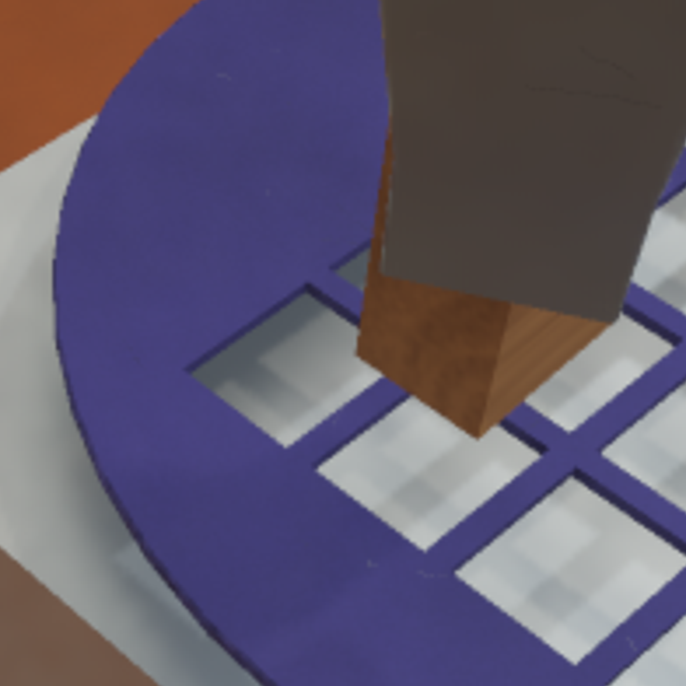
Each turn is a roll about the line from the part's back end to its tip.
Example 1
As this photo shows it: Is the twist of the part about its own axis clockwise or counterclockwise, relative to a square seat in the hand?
Clockwise
